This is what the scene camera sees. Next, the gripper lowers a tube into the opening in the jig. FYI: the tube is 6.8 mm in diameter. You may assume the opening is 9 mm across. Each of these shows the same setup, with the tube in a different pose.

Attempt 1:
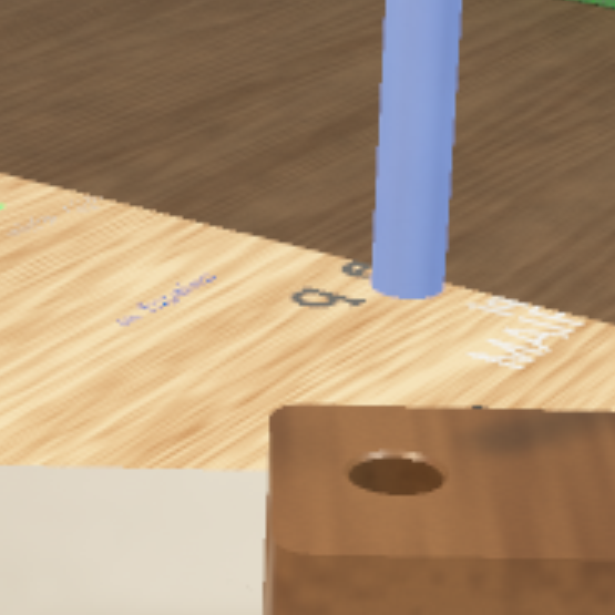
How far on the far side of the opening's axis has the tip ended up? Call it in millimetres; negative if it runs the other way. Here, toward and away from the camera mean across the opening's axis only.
0.0
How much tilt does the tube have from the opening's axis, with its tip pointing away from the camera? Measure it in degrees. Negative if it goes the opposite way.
0
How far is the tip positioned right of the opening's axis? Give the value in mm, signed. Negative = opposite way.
0.0
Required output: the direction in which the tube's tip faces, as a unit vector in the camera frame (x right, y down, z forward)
[-0.07, 0.93, 0.37]
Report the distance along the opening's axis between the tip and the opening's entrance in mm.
19.1 mm

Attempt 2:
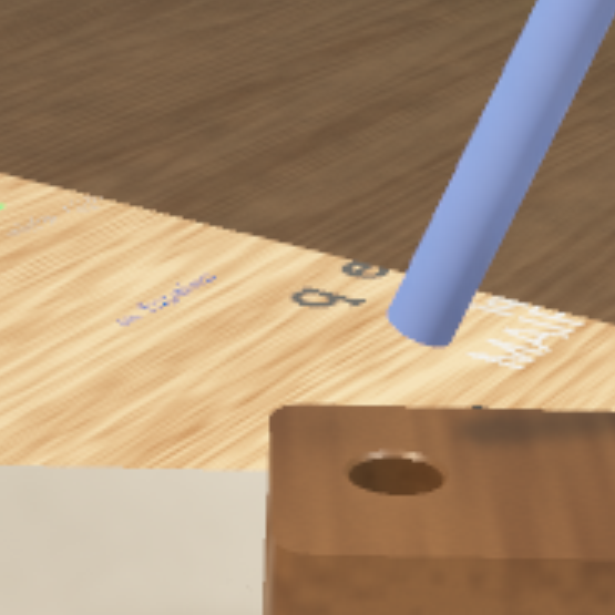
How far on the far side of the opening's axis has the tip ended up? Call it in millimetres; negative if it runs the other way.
4.4
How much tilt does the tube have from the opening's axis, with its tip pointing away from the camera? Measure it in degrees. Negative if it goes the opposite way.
7
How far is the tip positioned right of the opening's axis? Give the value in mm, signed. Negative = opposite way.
1.4
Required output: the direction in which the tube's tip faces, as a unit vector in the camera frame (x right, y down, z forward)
[-0.41, 0.80, 0.44]
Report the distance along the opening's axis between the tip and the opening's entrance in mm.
13.4 mm

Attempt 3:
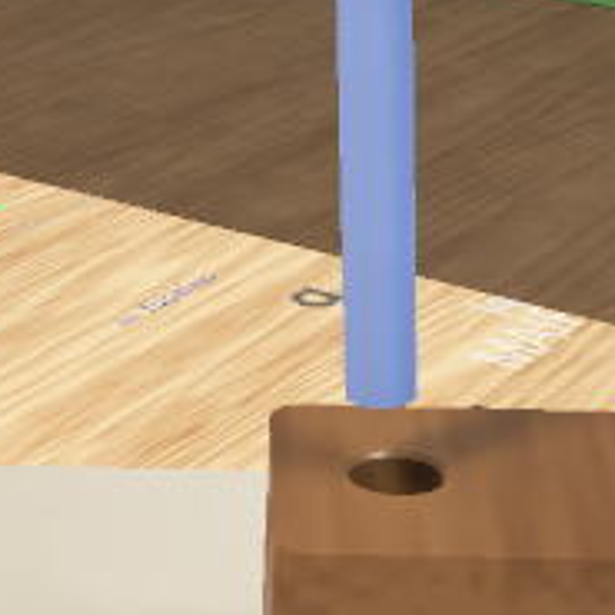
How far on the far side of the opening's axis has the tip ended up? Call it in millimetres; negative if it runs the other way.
0.4
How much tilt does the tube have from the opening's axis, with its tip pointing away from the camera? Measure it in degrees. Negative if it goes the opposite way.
-1
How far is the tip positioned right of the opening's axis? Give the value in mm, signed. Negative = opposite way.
-1.9
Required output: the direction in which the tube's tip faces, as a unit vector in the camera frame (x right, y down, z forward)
[-0.01, 0.93, 0.36]
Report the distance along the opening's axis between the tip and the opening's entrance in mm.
7.8 mm
